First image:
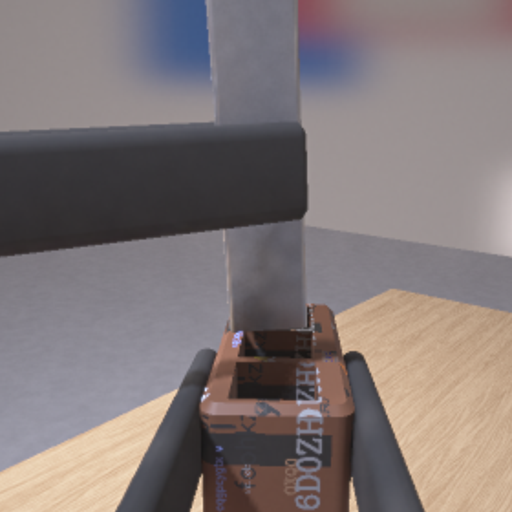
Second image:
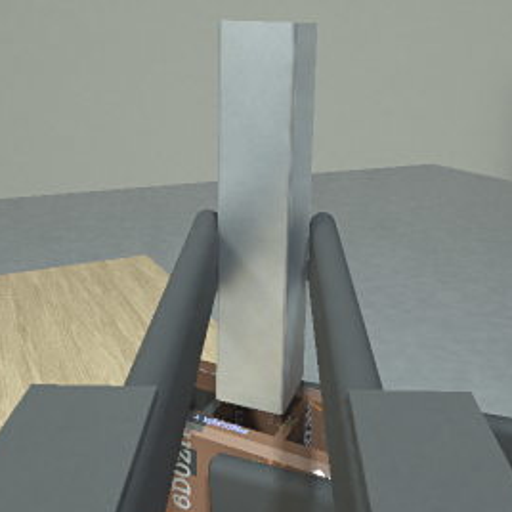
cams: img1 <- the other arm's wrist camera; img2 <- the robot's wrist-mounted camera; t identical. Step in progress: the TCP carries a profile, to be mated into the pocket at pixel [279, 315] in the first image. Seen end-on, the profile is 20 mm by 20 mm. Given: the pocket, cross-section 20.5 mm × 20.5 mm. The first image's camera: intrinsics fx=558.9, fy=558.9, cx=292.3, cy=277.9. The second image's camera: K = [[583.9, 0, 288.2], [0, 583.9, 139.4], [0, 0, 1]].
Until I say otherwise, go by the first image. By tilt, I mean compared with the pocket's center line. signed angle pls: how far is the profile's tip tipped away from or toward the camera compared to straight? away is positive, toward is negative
+1.7°

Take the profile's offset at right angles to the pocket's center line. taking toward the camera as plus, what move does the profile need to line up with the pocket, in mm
-26.0 mm

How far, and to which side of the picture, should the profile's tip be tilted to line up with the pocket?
3.2° to the left

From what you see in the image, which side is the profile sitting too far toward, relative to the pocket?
The left

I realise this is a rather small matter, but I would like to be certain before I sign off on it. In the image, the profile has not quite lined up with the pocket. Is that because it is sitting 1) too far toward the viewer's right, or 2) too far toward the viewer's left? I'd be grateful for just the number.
2

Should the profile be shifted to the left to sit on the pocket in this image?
No

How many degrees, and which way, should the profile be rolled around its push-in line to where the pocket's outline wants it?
5.8° clockwise.

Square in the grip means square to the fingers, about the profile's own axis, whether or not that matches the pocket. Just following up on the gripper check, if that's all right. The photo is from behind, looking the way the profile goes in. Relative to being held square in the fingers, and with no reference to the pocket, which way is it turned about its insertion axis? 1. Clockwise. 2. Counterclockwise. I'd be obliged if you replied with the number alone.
1

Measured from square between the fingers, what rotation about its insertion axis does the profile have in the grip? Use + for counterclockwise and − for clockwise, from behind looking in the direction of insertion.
-18.8°

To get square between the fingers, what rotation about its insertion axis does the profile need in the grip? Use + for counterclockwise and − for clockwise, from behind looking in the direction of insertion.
18.8°
